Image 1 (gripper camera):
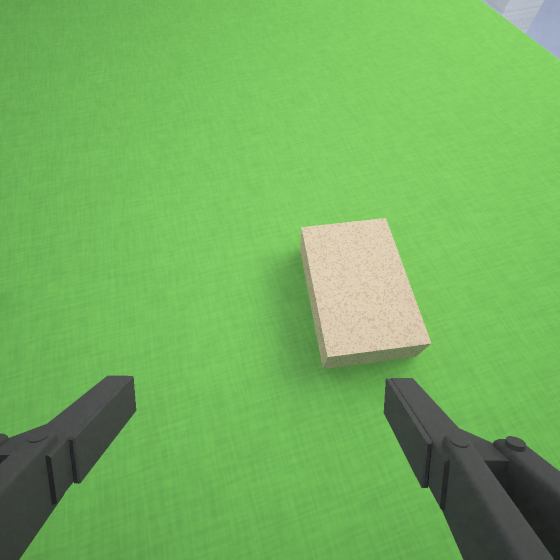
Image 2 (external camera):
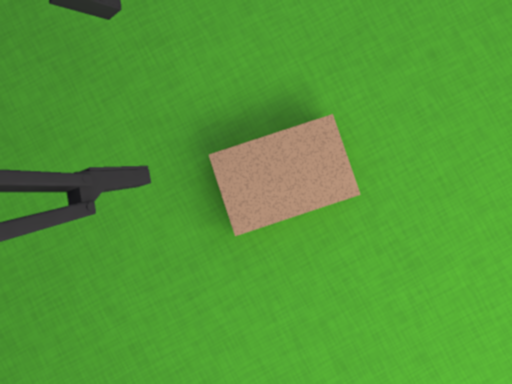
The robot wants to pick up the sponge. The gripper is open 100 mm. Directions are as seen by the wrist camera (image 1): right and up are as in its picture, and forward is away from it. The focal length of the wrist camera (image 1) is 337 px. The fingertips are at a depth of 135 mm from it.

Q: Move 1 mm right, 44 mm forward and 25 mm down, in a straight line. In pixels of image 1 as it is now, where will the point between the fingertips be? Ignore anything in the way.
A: (265, 413)

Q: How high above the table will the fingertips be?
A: 50 mm

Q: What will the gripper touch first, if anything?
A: Nothing

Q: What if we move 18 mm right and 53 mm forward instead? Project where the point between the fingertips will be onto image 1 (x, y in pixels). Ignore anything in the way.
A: (298, 362)

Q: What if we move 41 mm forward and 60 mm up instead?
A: (264, 252)

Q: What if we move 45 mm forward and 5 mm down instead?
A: (264, 375)

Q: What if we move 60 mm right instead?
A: (408, 394)
